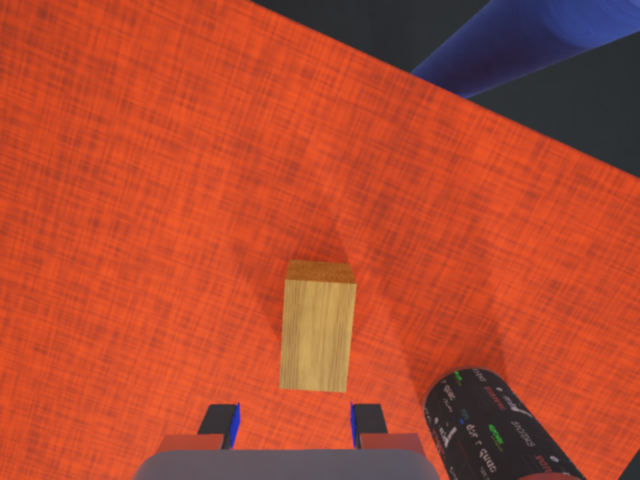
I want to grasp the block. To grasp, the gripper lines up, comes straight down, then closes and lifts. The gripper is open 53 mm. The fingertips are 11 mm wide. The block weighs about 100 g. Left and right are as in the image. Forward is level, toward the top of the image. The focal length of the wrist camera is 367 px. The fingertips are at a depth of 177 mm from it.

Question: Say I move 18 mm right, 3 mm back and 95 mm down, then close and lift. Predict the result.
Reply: A finger hits the block on the way in.

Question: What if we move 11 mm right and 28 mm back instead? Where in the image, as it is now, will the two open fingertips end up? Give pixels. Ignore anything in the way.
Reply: (264, 460) and (371, 460)

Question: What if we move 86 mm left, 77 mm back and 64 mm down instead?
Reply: (140, 446) and (216, 445)

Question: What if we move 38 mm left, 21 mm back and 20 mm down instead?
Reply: (180, 420) and (277, 420)
